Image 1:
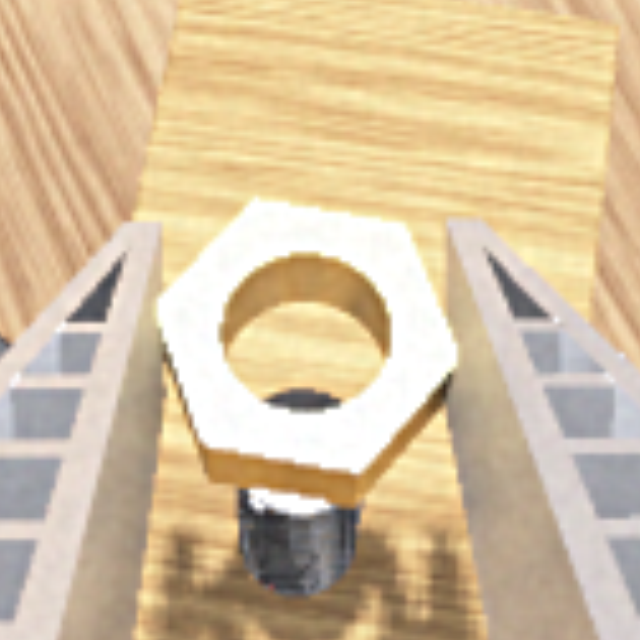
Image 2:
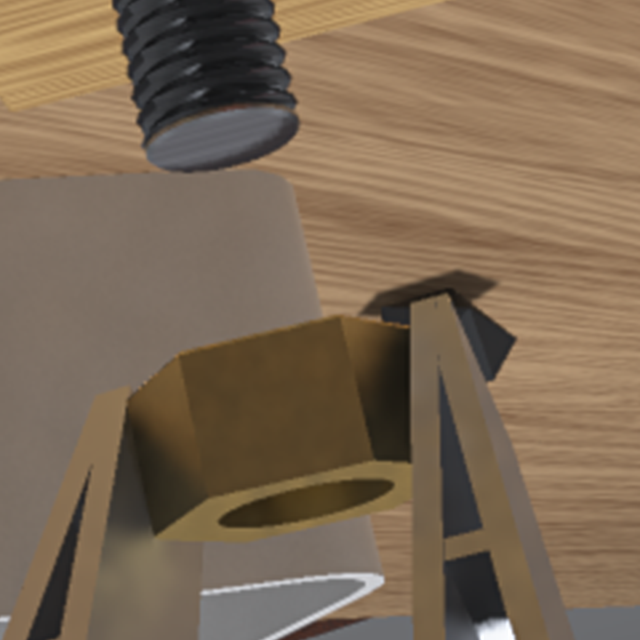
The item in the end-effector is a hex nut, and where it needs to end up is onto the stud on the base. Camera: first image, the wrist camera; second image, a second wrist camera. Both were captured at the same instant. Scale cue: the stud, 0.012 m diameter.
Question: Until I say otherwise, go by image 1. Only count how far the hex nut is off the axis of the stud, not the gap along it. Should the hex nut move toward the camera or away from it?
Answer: toward
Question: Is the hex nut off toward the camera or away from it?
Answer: away
